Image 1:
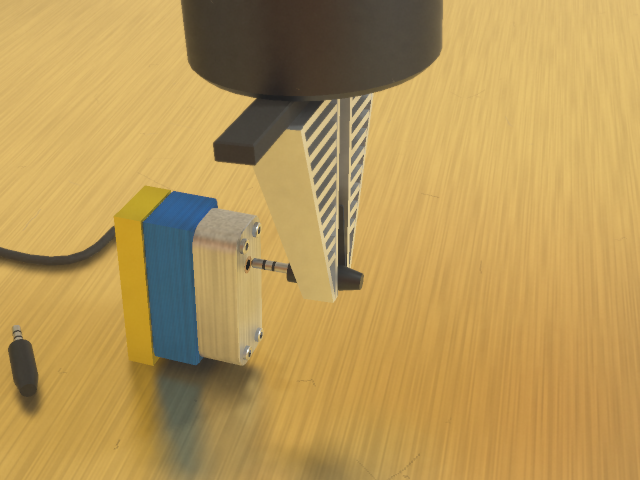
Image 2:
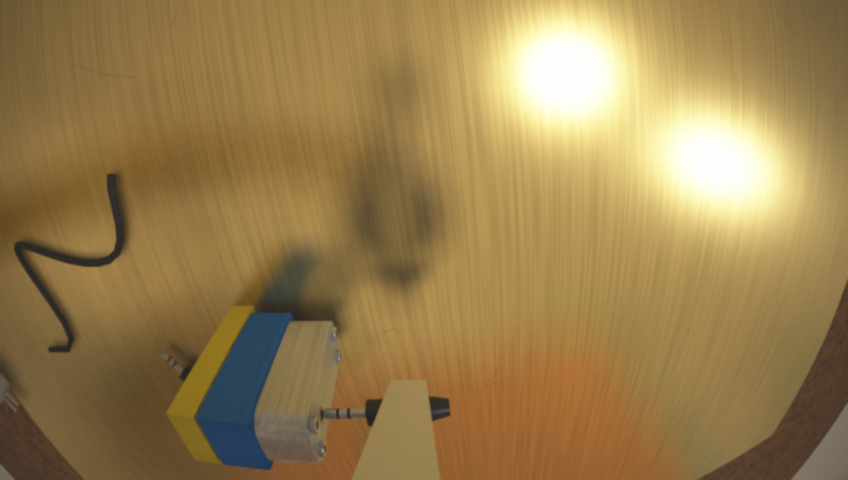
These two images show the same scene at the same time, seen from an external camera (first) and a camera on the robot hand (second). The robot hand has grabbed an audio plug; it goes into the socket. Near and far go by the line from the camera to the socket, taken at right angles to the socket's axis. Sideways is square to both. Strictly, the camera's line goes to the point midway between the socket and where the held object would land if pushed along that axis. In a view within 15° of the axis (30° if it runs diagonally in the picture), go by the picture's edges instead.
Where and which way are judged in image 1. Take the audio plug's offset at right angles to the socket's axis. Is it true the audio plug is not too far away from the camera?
No
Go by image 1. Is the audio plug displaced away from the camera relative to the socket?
Yes
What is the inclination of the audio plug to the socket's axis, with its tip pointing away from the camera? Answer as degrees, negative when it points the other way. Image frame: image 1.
-1.9
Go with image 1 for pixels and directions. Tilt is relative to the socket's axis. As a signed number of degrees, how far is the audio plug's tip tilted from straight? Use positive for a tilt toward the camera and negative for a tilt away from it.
+1.9°
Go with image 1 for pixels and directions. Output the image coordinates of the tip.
[252, 262]
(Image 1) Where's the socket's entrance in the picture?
[247, 264]
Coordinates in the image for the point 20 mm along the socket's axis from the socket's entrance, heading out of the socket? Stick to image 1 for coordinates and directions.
[301, 275]
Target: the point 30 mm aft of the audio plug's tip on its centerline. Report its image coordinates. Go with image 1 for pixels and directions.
[334, 277]
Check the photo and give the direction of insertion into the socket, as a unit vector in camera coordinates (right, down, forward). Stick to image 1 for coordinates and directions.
[-0.95, -0.18, 0.26]
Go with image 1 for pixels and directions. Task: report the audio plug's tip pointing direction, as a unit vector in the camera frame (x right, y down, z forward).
[-0.96, -0.16, 0.23]
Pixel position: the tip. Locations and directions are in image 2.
[324, 413]
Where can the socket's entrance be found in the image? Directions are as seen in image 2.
[321, 415]
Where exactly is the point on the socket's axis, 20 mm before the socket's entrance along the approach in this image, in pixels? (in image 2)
[383, 415]
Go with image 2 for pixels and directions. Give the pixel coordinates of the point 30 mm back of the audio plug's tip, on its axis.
[418, 409]
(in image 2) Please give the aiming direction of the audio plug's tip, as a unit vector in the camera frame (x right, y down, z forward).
[-1.00, 0.08, -0.04]
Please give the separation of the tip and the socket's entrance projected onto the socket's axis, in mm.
1.2 mm
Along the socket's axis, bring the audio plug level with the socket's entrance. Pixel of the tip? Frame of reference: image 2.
[320, 413]
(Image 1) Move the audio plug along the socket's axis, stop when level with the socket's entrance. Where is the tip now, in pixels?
[249, 261]
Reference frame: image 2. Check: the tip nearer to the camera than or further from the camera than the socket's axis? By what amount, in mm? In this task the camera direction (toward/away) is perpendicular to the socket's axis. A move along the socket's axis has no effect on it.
nearer, 1.2 mm
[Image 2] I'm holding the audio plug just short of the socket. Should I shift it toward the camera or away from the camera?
I should shift it away from the camera.
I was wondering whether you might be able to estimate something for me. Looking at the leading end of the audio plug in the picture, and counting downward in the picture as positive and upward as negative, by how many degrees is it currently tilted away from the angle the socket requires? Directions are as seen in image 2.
+1.6°
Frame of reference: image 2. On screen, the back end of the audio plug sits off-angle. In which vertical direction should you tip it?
Down
